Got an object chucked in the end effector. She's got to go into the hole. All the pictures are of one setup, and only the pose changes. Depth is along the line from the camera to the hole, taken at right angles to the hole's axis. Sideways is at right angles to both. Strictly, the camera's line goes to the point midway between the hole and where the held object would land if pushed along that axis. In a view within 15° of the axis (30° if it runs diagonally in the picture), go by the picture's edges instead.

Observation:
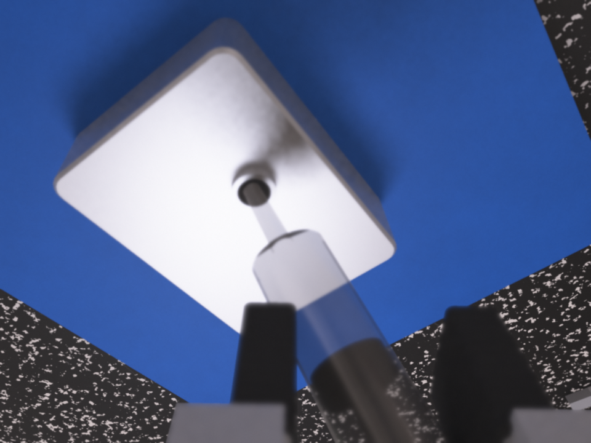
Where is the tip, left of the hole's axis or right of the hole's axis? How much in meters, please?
left, 0.0006 m

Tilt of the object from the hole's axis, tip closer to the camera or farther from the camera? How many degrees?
closer, 13 deg

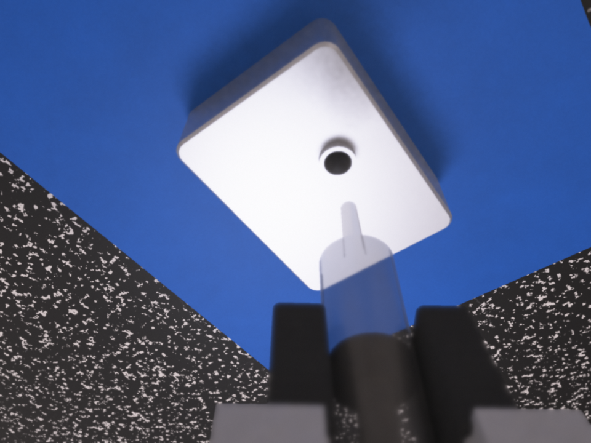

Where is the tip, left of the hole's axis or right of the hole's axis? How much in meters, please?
right, 0.0013 m

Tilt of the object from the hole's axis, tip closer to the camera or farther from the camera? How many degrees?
0 deg

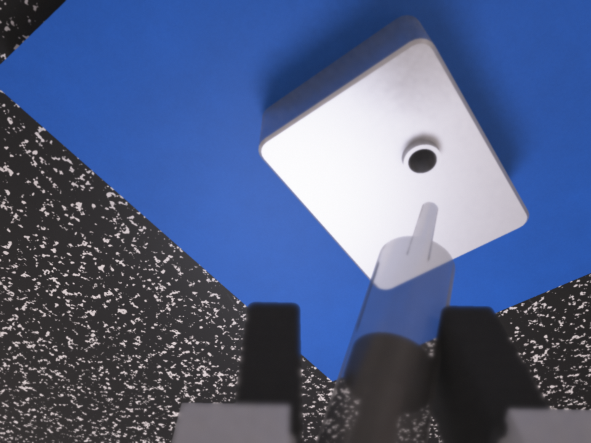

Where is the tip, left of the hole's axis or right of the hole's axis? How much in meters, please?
left, 0.0024 m
